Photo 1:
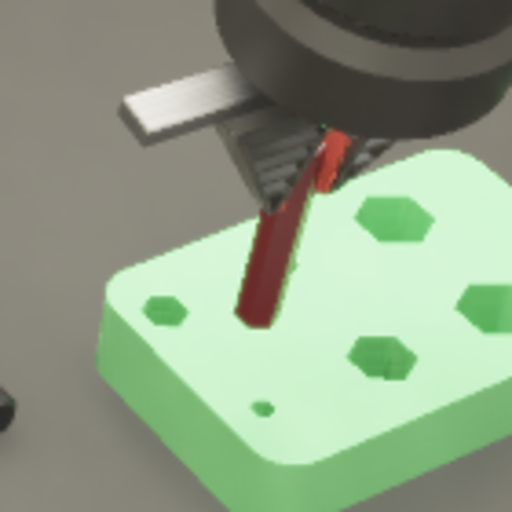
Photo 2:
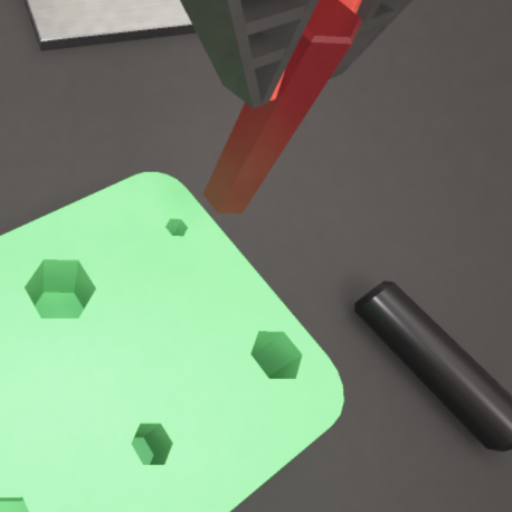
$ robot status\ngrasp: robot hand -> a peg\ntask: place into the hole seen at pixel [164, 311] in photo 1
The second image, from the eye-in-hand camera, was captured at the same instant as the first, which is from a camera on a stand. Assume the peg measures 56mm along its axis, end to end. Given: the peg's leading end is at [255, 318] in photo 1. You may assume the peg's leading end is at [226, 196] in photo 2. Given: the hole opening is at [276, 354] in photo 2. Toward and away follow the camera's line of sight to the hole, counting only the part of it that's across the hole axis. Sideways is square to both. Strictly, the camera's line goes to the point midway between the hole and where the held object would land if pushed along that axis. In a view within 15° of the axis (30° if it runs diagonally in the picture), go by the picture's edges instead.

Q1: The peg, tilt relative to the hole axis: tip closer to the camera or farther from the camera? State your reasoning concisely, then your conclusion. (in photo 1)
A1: If it were straight, the peg would be seen about 49° from end-on
It's seen about 53° from end-on
Its back end leans 53 - 49 = 4° farther from the camera, so its tip points closer to the camera
Answer: closer
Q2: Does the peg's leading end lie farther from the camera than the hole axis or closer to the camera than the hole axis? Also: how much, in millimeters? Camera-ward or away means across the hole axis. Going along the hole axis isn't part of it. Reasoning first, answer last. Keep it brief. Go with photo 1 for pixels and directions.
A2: Photo 1: tip at [255, 318], hole at [164, 311]
Photo 2: tip at [226, 196], hole at [276, 354]
Let g be the gap along the axis, d the offset away from photo 1's camera, and s the offset to the right in photo 1
s ≈ 24.1 mm
In photo 1 it looks 2.2 mm out along the axis: 0.75 g + 0.66 d - 0.02 s = 2.2
In photo 2 it looks 14.8 mm out along the axis: 0.49 g - 0.61 d - 0.62 s = 14.8
Solving: g = 27.2 mm, d = -26.9 mm
Answer: closer, 26.9 mm
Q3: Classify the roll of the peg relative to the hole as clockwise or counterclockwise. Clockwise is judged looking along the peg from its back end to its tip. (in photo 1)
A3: clockwise
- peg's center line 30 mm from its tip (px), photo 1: [280, 226]
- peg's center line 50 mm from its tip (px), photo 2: [309, 44]
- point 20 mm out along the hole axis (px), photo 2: [311, 329]
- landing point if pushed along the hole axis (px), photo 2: [197, 246]
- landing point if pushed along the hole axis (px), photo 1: [238, 391]
